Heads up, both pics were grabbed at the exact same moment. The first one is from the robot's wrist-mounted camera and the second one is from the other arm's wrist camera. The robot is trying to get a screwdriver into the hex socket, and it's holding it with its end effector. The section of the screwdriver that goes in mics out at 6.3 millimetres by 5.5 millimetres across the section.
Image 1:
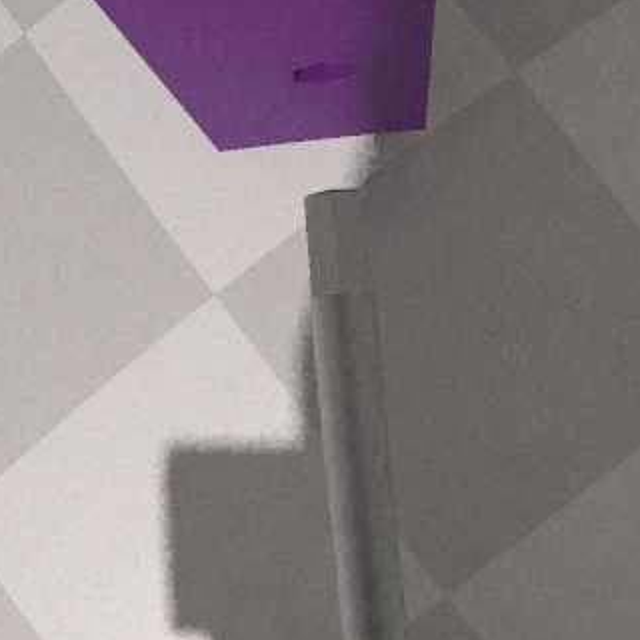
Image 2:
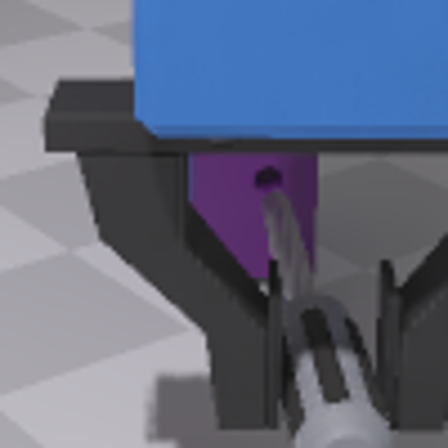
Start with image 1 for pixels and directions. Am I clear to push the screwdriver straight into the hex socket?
Yes. It's lined up and straight, so guide it straight in.
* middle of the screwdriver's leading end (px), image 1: [333, 195]
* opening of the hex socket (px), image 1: [323, 75]
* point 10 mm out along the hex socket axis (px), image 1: [331, 170]
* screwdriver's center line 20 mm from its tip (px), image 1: [351, 401]
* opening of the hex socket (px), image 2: [268, 180]
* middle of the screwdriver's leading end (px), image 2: [275, 203]
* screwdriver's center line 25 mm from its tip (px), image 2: [289, 255]
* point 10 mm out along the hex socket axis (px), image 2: [273, 199]
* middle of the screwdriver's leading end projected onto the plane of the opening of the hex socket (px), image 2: [268, 180]
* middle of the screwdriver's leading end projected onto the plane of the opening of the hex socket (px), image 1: [323, 75]
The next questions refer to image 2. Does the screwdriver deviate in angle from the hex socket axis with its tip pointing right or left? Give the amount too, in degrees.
0 degrees
